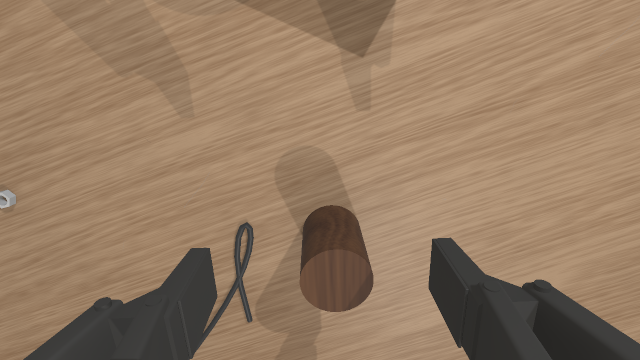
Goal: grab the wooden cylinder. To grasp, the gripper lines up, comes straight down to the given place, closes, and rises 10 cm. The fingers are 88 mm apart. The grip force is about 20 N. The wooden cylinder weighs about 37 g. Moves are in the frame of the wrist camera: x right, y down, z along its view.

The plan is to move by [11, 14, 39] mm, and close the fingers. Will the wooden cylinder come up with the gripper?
Yes.

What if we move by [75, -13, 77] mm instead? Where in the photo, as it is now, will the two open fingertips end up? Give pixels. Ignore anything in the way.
[370, 218] and [509, 213]

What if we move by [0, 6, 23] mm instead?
[228, 273] and [414, 265]
